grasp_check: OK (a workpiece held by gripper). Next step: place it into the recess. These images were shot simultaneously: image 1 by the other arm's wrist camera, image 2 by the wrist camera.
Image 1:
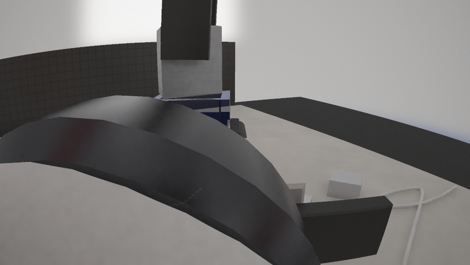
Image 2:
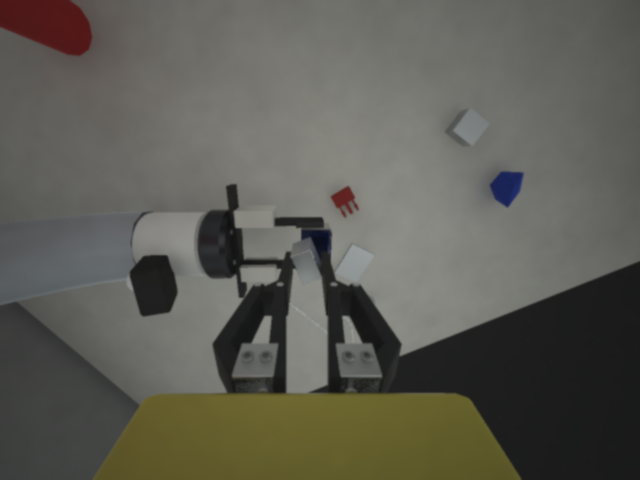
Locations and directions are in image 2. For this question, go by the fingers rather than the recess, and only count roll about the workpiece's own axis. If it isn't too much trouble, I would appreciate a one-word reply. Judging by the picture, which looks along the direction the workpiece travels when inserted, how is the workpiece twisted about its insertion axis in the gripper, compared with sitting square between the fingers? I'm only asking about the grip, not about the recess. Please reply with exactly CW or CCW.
CCW
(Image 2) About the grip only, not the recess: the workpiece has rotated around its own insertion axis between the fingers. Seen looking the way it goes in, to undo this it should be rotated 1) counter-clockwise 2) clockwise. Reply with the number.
2
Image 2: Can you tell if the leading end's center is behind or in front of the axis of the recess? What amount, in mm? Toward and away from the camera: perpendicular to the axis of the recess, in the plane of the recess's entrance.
0.6 mm in front
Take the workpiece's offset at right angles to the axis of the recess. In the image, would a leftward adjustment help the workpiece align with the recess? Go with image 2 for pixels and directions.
No
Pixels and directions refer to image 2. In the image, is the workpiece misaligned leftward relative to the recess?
Yes
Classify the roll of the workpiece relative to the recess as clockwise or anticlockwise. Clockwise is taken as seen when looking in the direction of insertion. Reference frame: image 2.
Anticlockwise
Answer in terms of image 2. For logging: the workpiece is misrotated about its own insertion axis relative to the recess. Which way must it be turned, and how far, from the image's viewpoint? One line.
clockwise 22 degrees
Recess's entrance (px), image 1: [192, 95]
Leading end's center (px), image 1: [189, 93]
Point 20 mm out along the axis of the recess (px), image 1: [191, 58]
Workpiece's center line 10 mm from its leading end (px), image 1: [188, 73]
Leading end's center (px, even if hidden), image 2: [307, 252]
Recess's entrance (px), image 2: [316, 251]
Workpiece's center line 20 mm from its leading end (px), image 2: [306, 261]
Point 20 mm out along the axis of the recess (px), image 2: [316, 260]
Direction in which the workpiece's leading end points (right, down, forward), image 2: [0.01, -0.34, 0.94]
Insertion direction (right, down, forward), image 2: [0.00, -0.33, 0.94]
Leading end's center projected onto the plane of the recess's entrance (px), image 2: [307, 251]
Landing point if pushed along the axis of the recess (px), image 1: [189, 98]
